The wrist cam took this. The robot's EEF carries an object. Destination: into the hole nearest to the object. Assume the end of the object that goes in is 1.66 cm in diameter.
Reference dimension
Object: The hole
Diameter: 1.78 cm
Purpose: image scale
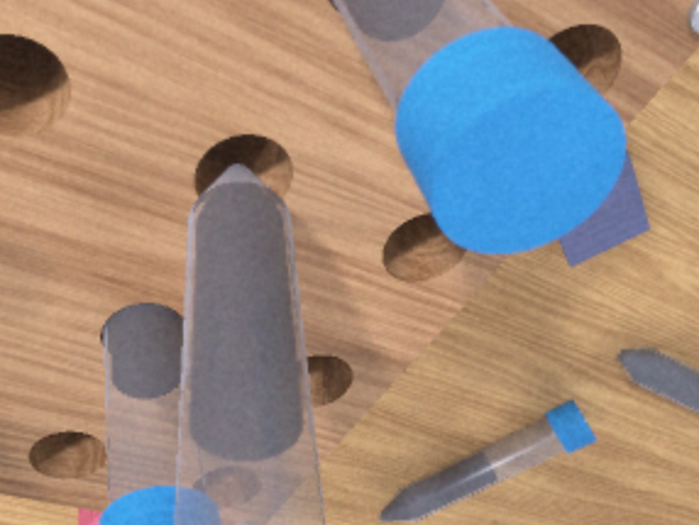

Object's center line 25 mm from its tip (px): (241, 263)
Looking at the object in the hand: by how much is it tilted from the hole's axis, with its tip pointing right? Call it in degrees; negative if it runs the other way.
7
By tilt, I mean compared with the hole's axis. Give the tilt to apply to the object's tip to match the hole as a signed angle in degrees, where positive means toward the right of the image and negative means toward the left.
-7°
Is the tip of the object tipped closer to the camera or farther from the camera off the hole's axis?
Farther
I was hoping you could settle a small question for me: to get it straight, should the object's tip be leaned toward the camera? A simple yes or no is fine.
Yes
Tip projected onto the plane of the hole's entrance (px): (237, 170)
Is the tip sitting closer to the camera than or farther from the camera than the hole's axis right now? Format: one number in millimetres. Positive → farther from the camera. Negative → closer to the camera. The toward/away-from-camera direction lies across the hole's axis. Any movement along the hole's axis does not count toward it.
-1.9
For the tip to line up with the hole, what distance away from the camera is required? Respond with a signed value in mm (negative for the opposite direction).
1.9
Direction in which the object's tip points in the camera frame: [-0.03, -0.65, 0.76]
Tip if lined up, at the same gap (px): (244, 181)
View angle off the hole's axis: 35°
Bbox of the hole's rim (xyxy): [194, 134, 293, 218]
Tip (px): (237, 174)
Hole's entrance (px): (244, 177)
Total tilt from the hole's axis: 7°
